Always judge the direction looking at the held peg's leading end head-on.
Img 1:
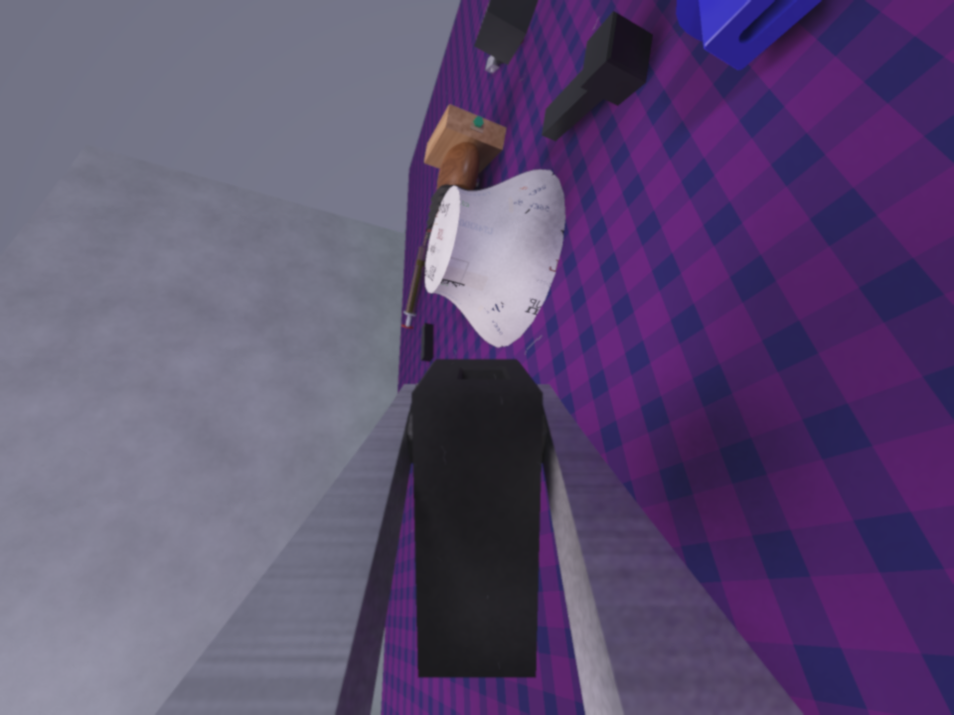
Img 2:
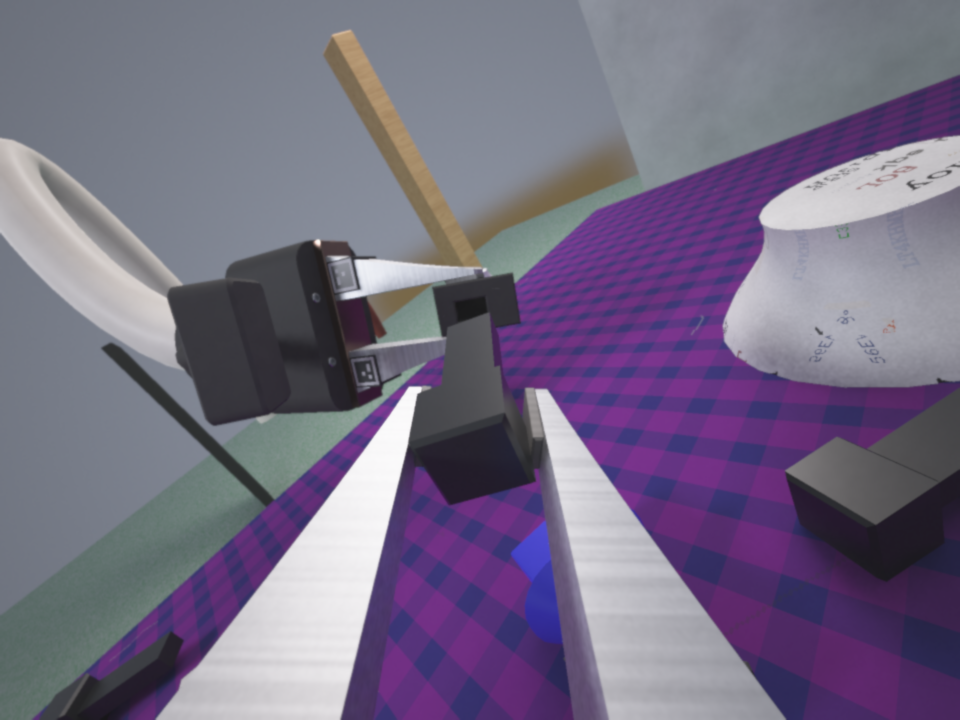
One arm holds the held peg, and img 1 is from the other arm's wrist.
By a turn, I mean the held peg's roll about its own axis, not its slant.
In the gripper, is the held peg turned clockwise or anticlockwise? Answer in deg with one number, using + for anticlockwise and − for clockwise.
-22
